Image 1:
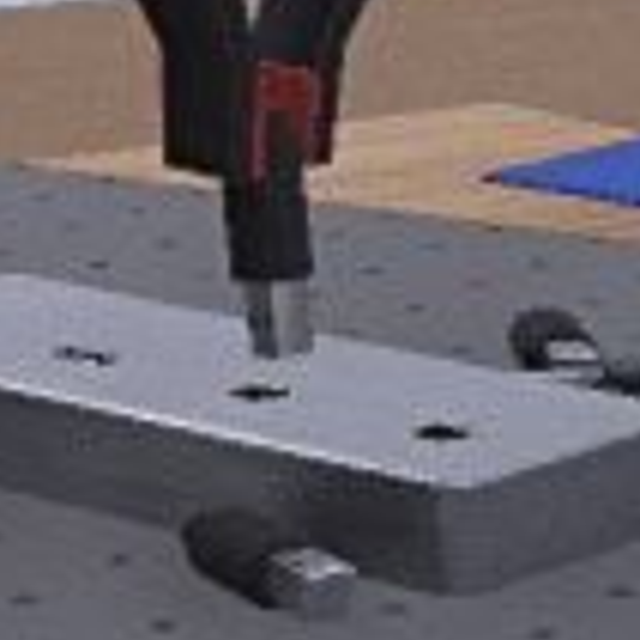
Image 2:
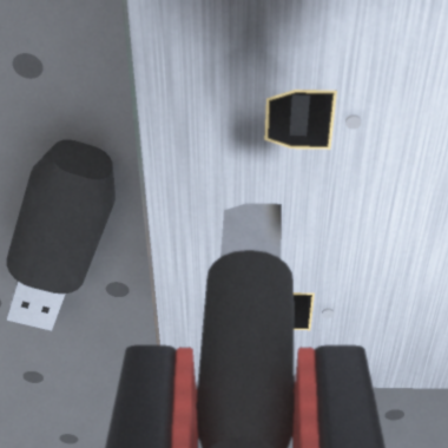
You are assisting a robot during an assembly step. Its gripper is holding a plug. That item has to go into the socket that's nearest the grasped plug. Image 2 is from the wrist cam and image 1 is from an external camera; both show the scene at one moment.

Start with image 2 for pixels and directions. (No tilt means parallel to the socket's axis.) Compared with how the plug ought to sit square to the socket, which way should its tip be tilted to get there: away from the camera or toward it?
Toward it
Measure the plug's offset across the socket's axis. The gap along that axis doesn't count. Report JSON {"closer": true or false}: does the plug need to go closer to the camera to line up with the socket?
{"closer": true}
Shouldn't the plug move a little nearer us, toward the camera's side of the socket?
Yes
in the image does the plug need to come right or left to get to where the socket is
right
